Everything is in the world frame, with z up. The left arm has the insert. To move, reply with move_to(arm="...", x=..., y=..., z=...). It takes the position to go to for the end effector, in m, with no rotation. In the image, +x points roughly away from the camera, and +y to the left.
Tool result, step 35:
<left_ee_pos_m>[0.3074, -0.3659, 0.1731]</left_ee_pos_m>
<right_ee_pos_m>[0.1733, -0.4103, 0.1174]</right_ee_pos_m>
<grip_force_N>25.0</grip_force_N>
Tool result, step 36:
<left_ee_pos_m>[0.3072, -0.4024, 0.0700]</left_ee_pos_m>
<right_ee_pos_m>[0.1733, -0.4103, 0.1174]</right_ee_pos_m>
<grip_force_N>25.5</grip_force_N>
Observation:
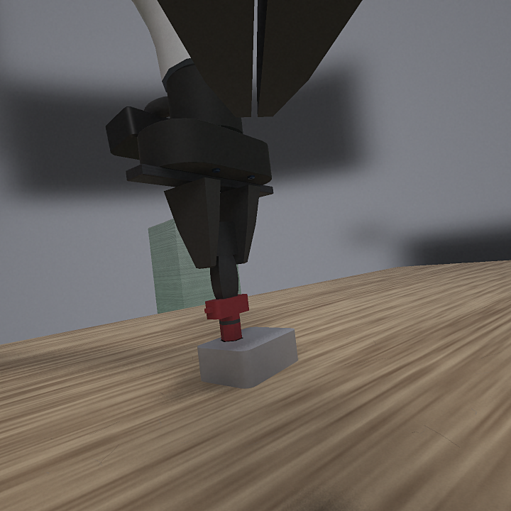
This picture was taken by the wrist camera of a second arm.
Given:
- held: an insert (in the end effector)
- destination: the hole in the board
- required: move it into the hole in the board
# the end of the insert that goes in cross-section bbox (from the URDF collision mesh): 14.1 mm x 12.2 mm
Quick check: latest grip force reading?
25.5 N
